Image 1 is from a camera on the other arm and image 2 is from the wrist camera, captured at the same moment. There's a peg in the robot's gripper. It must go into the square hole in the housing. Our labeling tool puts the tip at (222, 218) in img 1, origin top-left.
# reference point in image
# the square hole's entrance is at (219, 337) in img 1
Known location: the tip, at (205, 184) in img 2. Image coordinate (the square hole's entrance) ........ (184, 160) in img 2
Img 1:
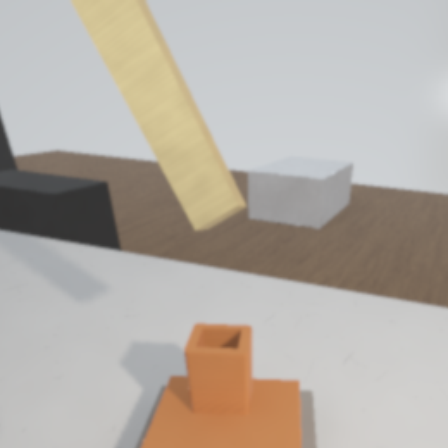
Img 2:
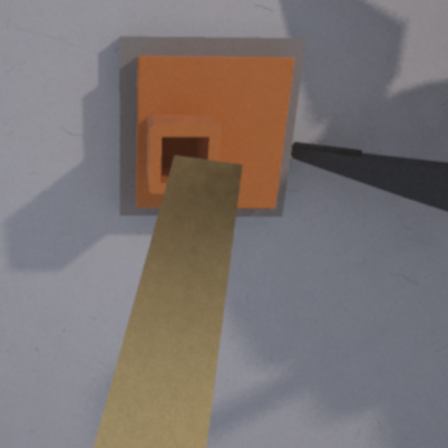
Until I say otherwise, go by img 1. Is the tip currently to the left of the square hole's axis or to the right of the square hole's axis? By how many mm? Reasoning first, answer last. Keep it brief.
Tip at (222, 218), square hole at (219, 337)
Gap along the axis ≈ 53.0 mm
Pushed straight in, it lands at (228, 338)
Its miss has a component of 8.9 px right
Scale that way ≈ 2.14 px/mm
Offset = 8.9 / 2.14 = 4.2 mm
=> 4.2 mm right
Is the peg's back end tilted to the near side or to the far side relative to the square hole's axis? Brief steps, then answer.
If it were straight, the peg would be seen about 77° from end-on
It's seen about 96° from end-on
Its back end leans 96 - 77 = 19° to the far side, so its tip points to the near side
=> Far side
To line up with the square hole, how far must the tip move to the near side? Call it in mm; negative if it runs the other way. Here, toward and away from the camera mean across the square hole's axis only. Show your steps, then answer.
Img 1: tip at (222, 218), square hole at (219, 337)
Img 2: tip at (205, 184), square hole at (184, 160)
Let g be the gap along the axis, d the offset away from img 1's camera, and s the offset to the right in img 1
s ≈ 4.2 mm
In img 1 it looks 46.4 mm out along the axis: 0.88 g + 0.47 d - 0.01 s = 46.4
In img 2 it looks 2.1 mm across the axis (right is positive): -0.94 d + 0.35 s = 2.1
Solving: g = 53.1 mm, d = -0.7 mm
=> -0.7
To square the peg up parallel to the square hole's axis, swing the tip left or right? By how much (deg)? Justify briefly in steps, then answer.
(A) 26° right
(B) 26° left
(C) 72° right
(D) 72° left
Tip at (222, 218)
50 mm back along its center line: (150, 78)
If it were straight, that would be at (212, 51)
The difference has a component of 67.9 px left
At about 3.05 px/mm, that's 67.9 / 3.05 = 22.3 mm
Its back end leans asin(22.3 / 50) = 26° that way, so its tip points right
=> B
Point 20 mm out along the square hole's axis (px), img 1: (216, 297)
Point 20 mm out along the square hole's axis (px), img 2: (190, 171)
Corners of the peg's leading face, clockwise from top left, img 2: (174, 155), (242, 164), (233, 210), (172, 201)
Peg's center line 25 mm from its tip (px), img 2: (191, 251)
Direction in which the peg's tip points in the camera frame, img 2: [0.24, -0.75, 0.62]
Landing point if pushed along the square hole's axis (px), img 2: (185, 150)
